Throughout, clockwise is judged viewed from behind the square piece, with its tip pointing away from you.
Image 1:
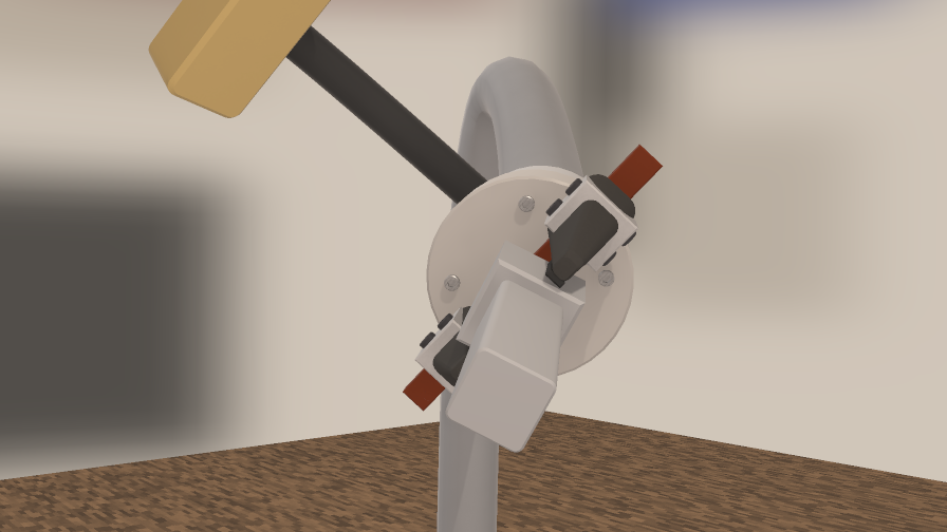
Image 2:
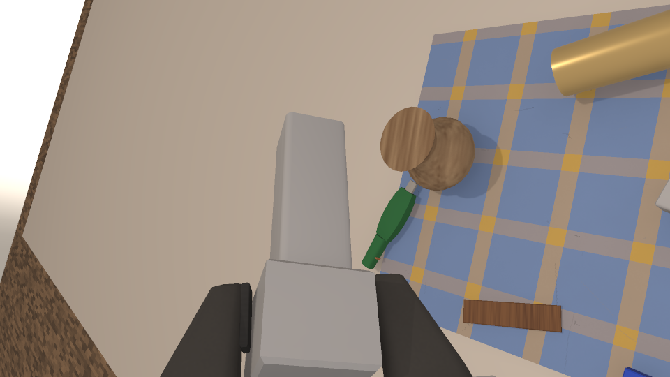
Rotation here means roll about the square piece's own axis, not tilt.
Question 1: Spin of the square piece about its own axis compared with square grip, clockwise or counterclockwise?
clockwise
